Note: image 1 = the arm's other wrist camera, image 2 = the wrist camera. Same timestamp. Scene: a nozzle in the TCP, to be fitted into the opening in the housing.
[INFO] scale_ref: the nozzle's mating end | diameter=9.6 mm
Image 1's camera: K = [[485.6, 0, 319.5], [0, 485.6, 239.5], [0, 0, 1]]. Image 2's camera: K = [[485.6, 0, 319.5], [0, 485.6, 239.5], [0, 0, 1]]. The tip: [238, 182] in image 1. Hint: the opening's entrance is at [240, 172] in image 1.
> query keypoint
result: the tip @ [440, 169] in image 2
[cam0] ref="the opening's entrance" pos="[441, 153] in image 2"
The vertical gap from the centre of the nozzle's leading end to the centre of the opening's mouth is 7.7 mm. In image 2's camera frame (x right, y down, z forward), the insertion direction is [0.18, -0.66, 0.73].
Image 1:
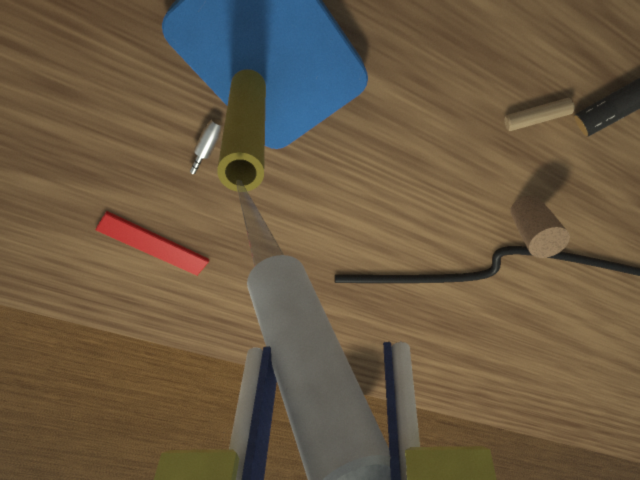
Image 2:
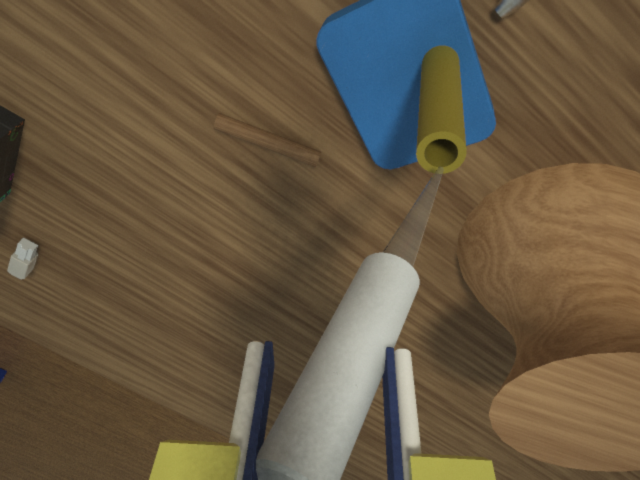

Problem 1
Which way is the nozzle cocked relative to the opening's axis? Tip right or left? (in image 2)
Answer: right
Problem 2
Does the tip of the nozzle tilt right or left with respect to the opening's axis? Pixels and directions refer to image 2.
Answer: right
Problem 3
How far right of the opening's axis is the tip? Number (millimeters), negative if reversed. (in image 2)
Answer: 0
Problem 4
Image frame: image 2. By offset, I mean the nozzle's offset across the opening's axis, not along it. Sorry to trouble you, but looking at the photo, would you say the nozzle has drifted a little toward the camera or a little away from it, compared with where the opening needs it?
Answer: away
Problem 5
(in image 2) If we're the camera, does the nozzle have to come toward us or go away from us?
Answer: toward us
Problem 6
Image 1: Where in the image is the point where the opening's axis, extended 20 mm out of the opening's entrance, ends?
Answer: [237, 206]
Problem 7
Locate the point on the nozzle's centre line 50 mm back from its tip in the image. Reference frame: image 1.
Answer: [275, 275]
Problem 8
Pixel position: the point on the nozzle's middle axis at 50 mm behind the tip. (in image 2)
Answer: [391, 272]
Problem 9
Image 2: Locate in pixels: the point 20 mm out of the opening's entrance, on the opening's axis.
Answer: [441, 188]
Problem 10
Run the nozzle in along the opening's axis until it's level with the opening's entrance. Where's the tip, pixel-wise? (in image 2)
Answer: [440, 156]
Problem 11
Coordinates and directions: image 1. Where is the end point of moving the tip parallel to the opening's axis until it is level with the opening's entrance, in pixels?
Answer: [239, 170]
